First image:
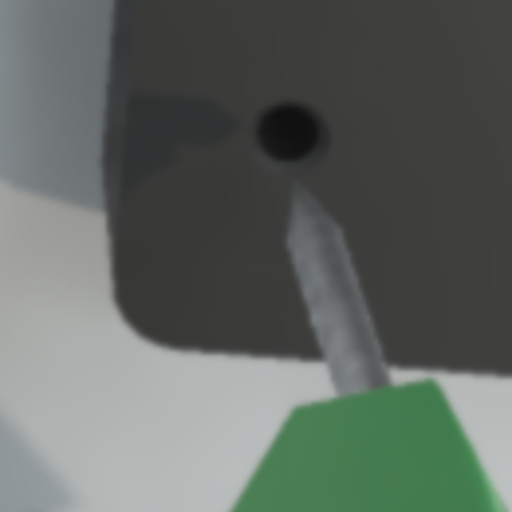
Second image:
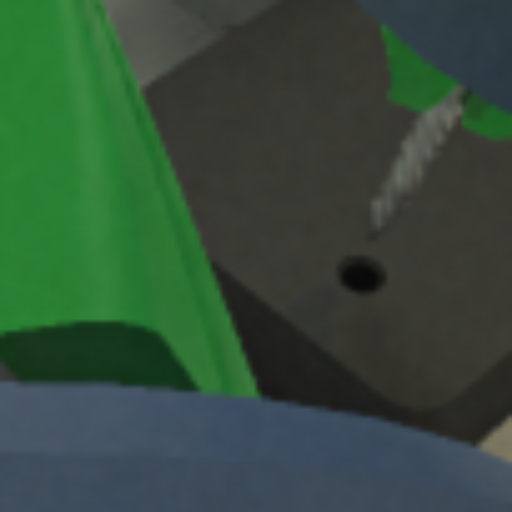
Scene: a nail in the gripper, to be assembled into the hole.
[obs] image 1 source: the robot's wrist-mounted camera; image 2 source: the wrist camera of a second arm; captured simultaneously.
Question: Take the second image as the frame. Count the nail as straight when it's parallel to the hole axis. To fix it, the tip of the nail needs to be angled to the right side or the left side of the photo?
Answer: It needs to be angled to the right side.
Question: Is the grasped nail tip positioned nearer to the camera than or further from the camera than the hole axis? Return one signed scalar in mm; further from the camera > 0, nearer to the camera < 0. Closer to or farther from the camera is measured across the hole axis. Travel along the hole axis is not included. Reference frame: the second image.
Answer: -0.2
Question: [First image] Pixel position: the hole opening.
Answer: (289,139)
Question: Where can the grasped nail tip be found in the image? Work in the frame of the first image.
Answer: (296,185)
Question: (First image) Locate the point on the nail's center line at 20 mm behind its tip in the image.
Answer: (359,374)
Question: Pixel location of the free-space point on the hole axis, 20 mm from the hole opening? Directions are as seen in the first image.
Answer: (320,280)
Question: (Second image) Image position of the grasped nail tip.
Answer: (368,241)
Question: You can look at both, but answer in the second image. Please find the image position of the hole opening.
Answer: (361,274)
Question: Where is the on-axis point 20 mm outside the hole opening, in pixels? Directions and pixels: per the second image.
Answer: (383,164)
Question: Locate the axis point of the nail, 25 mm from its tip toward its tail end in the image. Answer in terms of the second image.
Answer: (444,104)
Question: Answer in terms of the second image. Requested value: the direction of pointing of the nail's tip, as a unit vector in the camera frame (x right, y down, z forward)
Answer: [-0.26, 0.65, 0.71]
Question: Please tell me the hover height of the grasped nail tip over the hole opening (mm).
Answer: 6.6 mm
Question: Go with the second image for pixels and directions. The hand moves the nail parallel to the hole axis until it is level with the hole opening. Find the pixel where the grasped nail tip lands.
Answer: (361,275)
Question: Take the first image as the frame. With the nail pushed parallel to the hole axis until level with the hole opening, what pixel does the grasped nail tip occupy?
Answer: (287,141)
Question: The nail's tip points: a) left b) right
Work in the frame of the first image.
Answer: a
